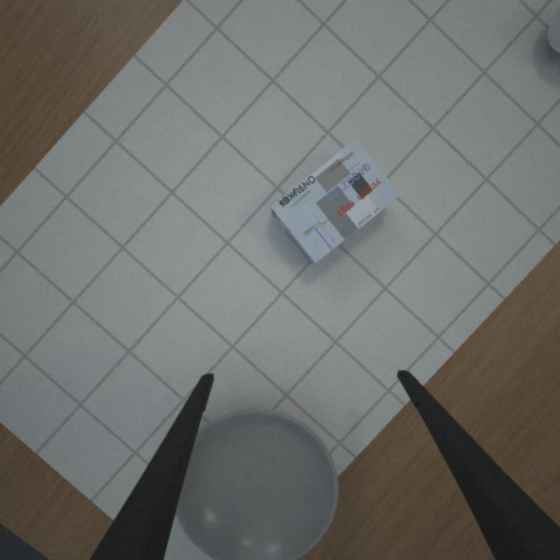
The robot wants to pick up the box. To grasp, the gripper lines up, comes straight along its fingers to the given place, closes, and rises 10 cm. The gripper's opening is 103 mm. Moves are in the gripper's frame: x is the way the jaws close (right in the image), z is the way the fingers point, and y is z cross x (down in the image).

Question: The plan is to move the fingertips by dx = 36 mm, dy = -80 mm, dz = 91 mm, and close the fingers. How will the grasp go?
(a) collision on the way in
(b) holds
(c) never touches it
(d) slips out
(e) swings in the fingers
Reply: a
